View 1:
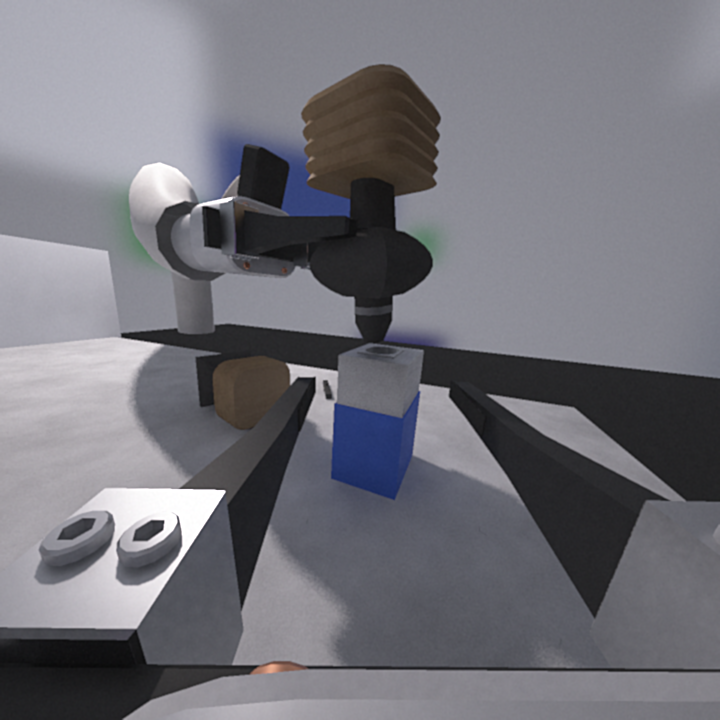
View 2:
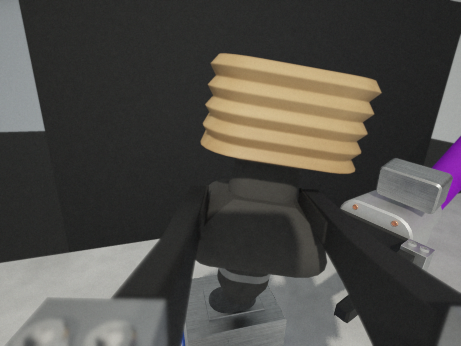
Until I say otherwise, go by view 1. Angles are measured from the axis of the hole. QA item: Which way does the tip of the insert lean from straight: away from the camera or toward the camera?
The tip leans 6° away from the camera.
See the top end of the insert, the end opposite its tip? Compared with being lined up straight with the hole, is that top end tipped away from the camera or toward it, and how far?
Toward the camera, 6 degrees.
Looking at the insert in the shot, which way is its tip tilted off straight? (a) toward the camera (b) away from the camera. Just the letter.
b
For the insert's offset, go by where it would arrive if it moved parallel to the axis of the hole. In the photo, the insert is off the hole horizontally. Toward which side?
The left side
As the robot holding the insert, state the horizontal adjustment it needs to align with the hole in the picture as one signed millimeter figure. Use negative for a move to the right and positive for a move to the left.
-5.6 mm
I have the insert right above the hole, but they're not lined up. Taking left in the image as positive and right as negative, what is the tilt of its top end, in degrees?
4°
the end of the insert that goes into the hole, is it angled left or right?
right
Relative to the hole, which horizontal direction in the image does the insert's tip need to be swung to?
Left
